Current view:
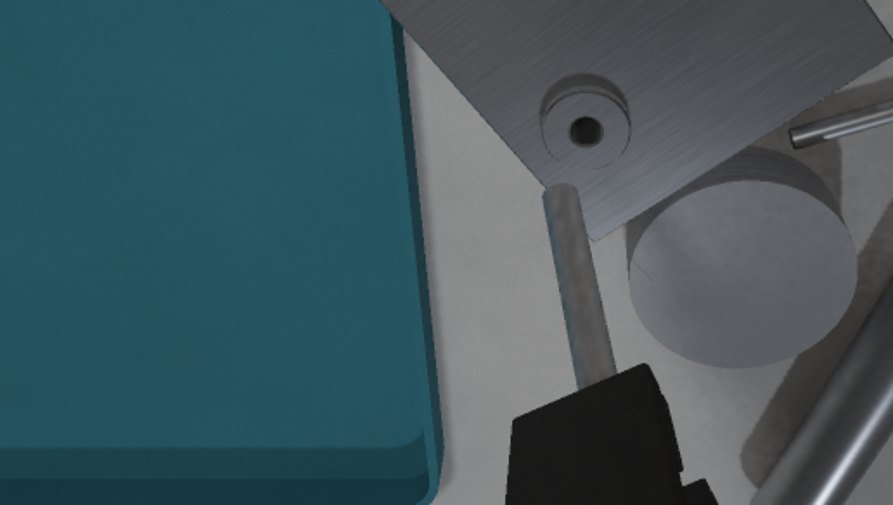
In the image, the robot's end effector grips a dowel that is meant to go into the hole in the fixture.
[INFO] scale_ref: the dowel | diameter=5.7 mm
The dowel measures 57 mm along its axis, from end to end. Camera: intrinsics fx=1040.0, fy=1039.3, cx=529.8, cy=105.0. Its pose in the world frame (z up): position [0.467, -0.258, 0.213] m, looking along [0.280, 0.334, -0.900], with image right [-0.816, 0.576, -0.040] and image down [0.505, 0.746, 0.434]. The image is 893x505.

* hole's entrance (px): (586, 132)
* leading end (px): (559, 194)
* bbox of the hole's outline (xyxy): [570, 118, 601, 145]
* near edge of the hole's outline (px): (586, 118)
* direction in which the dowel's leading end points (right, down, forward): [-0.13, -0.70, 0.70]
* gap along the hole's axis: 35.7 mm
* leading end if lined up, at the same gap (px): (587, 234)
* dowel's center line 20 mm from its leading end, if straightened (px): (557, 268)
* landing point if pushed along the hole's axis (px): (562, 97)
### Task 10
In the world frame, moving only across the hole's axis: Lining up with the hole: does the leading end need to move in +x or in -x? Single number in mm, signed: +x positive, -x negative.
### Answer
0.4
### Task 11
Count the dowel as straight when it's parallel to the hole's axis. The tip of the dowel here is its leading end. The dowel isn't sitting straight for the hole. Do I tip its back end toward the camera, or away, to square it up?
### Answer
Toward
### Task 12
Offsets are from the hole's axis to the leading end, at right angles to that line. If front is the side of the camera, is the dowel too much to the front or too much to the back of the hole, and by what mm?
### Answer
Too much to the front, 7.2 mm.
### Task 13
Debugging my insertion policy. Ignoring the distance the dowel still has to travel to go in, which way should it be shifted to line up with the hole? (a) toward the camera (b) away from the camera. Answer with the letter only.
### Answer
b
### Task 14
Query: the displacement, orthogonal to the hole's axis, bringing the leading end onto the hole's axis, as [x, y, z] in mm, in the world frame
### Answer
[0.4, 8.5, 0.0]
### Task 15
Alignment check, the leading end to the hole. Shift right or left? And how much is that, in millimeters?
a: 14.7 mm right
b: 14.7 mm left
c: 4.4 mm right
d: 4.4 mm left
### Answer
c
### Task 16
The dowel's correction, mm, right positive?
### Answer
4.4 mm
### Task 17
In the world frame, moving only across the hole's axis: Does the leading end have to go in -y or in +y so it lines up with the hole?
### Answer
+y
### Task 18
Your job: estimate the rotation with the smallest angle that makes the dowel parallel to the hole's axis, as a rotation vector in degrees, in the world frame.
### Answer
[22, -3, 0]
